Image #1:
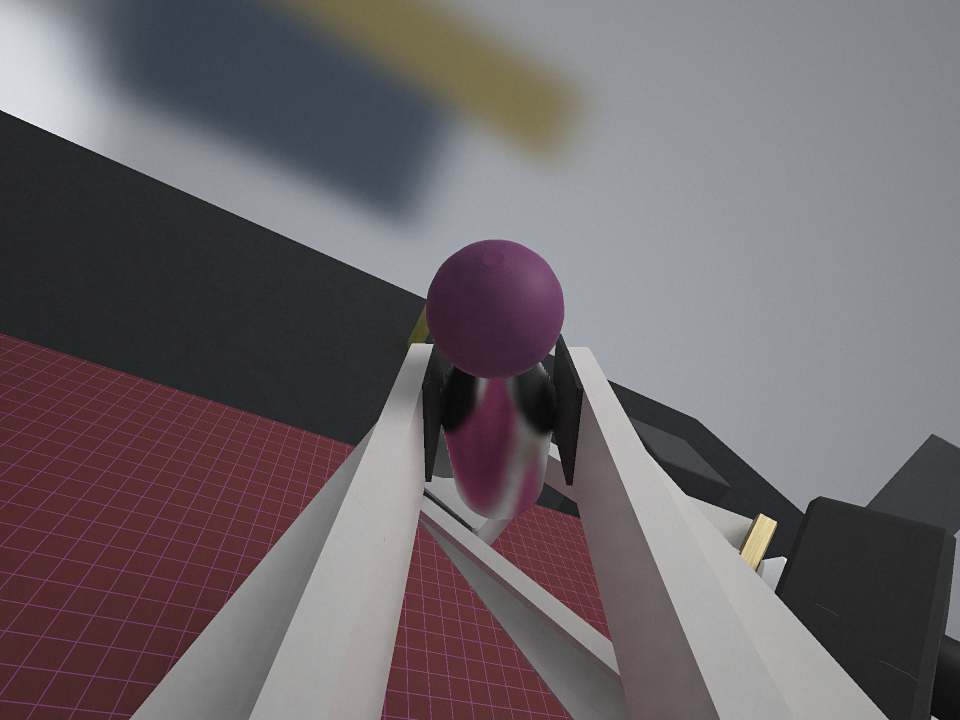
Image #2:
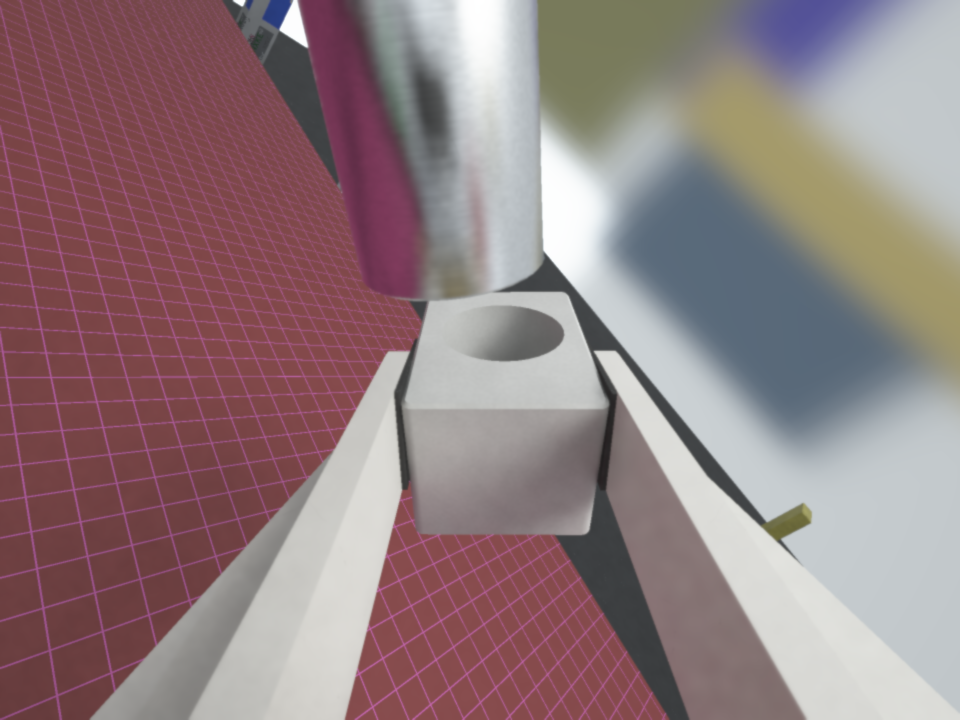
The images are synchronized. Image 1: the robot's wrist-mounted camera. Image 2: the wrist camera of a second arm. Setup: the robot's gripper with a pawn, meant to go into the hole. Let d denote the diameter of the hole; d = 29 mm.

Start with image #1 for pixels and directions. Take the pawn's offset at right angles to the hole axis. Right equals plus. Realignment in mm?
-17 mm

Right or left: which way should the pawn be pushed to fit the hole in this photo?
It should be pushed to the left.

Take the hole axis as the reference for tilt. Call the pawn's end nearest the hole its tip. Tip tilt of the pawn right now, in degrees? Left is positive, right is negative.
-3°

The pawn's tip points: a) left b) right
b

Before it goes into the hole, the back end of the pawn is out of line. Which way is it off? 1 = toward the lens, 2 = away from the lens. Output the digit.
1

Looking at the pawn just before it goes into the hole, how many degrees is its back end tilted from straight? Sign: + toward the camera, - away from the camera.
+4°

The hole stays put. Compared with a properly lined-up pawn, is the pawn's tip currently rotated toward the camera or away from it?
The tip is rotated 4° away from the camera.

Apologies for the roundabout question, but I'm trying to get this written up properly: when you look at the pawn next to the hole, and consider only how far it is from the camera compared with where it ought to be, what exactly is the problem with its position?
It's too close to the camera
